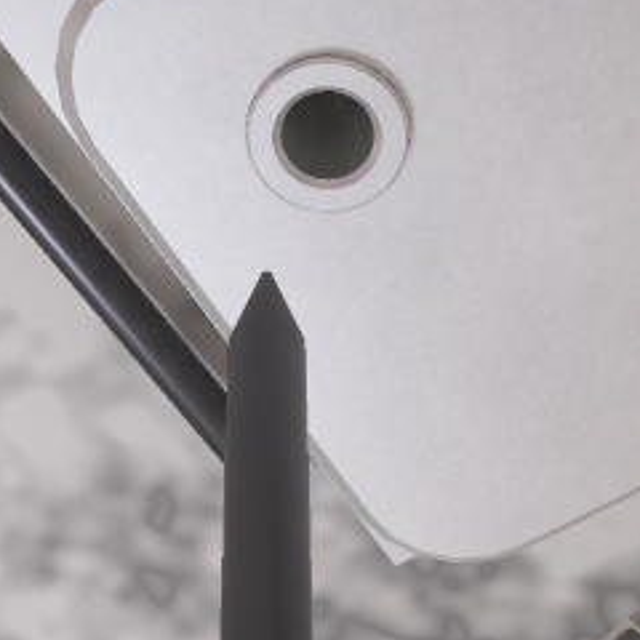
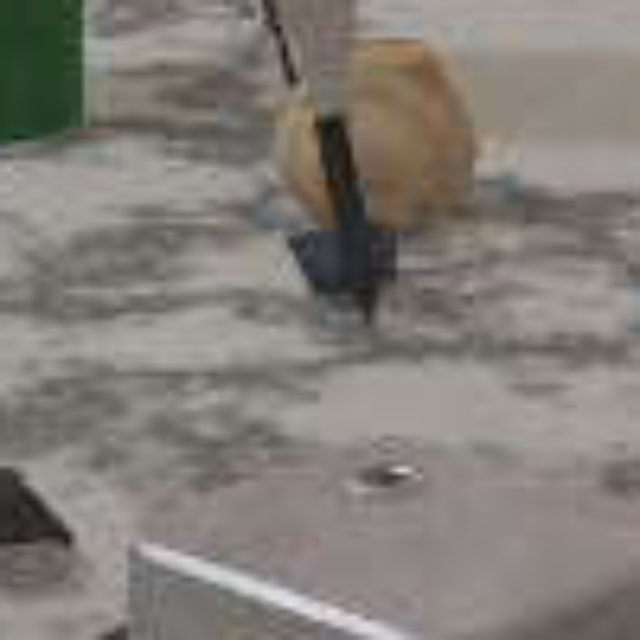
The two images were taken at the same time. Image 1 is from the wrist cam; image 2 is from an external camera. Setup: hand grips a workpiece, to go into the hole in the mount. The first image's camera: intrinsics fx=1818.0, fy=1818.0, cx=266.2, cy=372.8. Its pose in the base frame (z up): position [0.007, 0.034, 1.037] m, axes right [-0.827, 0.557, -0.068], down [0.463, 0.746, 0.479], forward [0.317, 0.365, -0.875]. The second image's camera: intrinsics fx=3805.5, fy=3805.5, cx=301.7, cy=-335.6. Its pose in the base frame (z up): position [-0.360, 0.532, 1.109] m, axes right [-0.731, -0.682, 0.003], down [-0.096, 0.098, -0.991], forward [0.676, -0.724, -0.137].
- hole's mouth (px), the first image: (327, 138)
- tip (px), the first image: (266, 275)
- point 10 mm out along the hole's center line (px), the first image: (322, 183)
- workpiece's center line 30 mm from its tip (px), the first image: (266, 567)
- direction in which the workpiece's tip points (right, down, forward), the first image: [0.00, -0.65, 0.76]
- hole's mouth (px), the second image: (385, 475)
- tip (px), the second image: (371, 327)
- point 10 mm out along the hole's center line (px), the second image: (385, 417)
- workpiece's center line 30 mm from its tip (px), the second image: (338, 161)
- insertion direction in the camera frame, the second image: [0.00, 0.99, 0.14]
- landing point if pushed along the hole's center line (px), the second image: (370, 468)
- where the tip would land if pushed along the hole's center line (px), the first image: (285, 154)
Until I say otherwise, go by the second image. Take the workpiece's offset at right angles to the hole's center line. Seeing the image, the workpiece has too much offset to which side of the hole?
The left
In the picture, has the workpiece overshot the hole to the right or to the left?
It has overshot to the left.
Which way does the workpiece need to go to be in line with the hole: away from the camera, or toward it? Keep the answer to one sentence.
It needs to go toward the camera.
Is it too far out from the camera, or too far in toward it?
Too far out from the camera, 3.1 mm.
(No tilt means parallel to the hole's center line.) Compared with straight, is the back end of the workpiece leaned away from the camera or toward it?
Toward the camera
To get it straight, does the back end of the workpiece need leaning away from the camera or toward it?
Away from the camera
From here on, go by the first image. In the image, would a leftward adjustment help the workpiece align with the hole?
No
